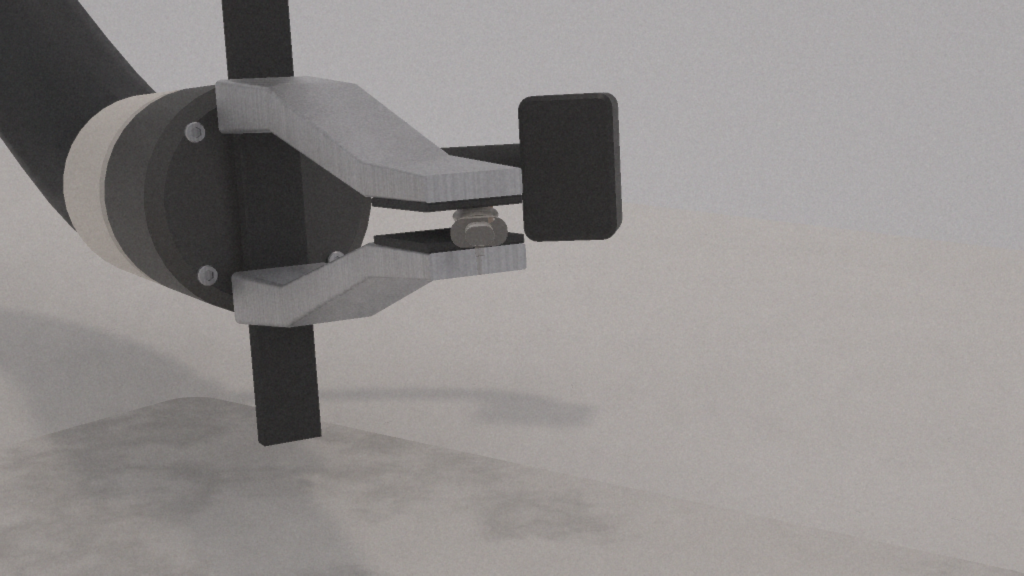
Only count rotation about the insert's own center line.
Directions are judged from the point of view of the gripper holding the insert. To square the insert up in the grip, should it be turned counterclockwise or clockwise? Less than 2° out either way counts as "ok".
ok

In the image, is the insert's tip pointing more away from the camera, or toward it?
toward
